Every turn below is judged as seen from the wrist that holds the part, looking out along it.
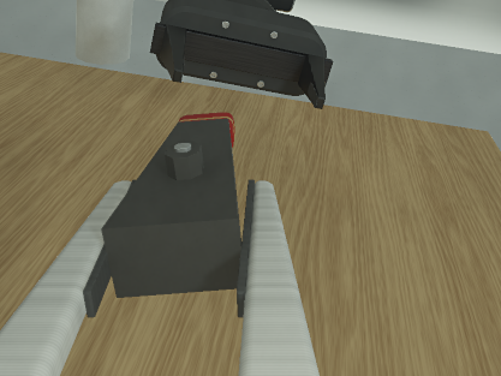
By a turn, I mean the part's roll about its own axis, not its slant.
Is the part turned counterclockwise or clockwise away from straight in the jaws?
counterclockwise
